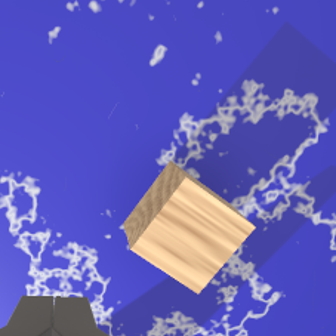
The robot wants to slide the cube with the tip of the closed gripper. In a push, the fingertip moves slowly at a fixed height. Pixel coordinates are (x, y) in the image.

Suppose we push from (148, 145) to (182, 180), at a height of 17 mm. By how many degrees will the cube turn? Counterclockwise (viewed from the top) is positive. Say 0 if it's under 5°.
-29
